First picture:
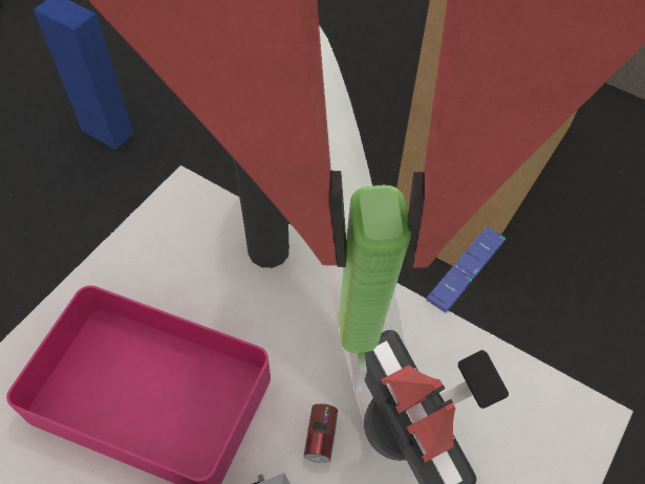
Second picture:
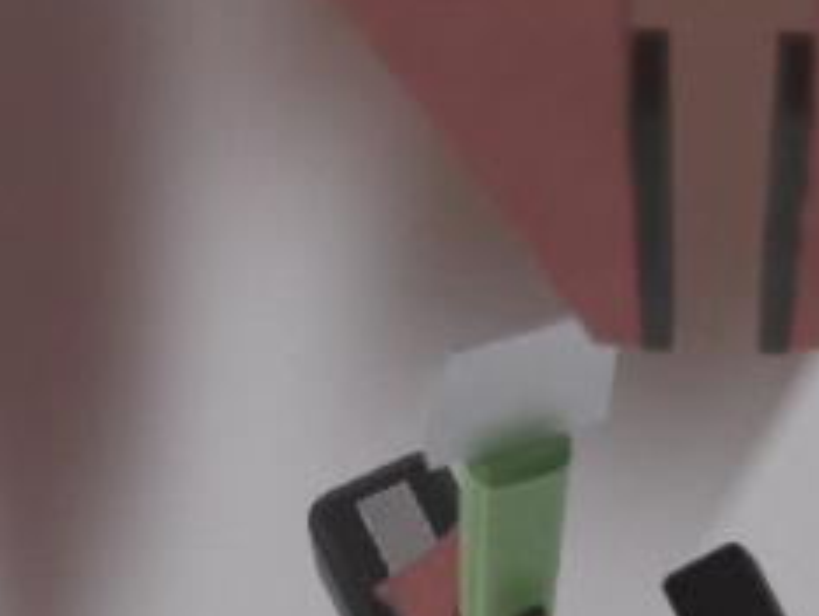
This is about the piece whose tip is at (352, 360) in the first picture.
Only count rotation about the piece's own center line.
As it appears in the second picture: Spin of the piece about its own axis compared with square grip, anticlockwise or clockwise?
Clockwise
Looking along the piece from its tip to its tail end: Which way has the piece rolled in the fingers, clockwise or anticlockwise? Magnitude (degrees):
Clockwise, 9 deg
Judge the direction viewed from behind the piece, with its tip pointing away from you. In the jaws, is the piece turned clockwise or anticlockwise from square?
Anticlockwise
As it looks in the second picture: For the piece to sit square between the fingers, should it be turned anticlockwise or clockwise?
Anticlockwise
